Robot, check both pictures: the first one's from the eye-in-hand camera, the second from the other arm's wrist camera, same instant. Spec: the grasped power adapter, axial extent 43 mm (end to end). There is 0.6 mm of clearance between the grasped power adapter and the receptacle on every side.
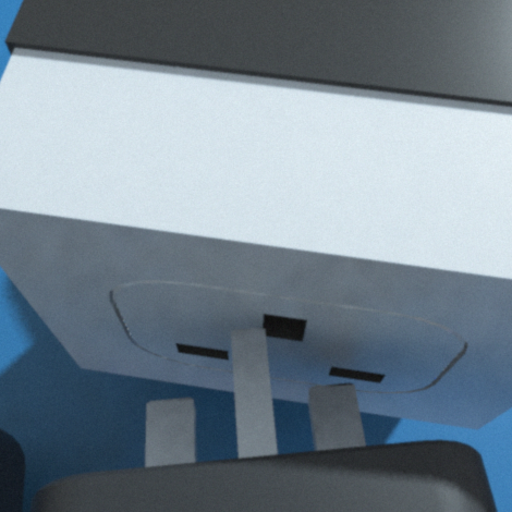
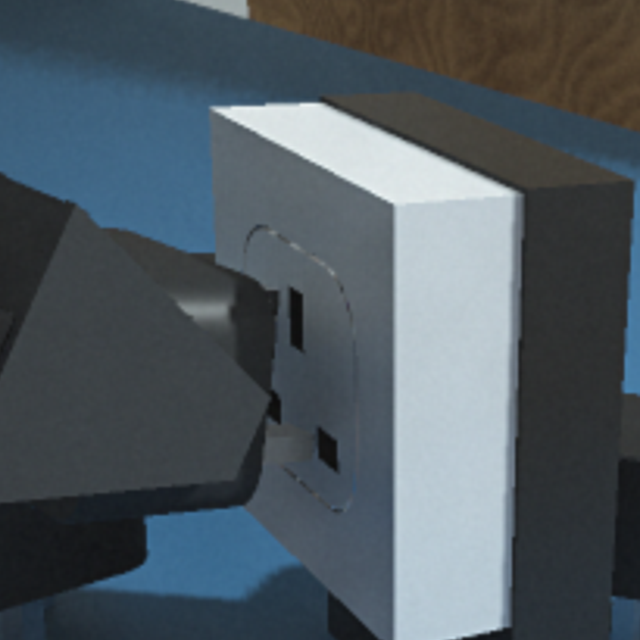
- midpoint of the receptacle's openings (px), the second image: x=297, y=367
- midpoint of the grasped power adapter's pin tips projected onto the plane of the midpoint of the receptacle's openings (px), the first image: x=253, y=340
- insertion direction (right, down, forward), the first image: [0.14, -0.81, 0.57]
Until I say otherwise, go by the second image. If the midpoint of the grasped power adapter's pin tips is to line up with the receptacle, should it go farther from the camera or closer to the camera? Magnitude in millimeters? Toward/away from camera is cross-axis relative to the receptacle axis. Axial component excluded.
3.4 mm closer
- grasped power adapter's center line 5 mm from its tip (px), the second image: x=238, y=362
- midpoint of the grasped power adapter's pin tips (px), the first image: x=249, y=367
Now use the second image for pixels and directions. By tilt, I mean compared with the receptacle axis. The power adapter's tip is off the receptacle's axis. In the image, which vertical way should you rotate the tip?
Up
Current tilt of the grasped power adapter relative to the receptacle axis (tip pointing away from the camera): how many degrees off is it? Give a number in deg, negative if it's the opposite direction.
15
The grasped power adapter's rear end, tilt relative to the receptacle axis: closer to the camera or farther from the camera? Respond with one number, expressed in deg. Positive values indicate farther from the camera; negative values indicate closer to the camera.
-15
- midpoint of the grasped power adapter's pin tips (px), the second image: x=266, y=361
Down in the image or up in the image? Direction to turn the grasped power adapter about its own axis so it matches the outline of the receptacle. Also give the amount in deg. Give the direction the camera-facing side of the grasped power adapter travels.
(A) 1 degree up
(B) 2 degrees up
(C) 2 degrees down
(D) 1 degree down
C
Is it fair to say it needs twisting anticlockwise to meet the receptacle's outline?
No
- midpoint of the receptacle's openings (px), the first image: x=281, y=345
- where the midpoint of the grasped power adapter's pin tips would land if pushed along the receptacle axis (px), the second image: x=287, y=359
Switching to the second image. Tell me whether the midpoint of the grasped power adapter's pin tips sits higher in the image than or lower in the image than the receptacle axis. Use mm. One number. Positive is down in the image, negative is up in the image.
-1.4
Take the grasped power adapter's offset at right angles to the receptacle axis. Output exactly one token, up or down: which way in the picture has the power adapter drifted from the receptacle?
up
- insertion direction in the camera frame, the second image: [0.83, -0.18, 0.53]
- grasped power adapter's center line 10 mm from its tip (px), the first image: x=256, y=451
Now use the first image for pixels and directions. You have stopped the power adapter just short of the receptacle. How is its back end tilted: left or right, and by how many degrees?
Right, 13°
